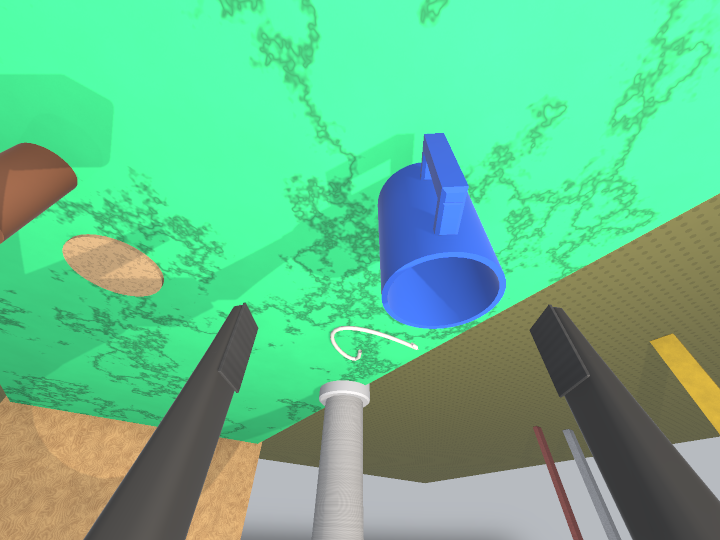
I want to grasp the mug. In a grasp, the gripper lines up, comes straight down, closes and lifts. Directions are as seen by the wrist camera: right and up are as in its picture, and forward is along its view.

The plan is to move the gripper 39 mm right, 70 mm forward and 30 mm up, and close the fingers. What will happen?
It's held firmly, and lifts cleanly.
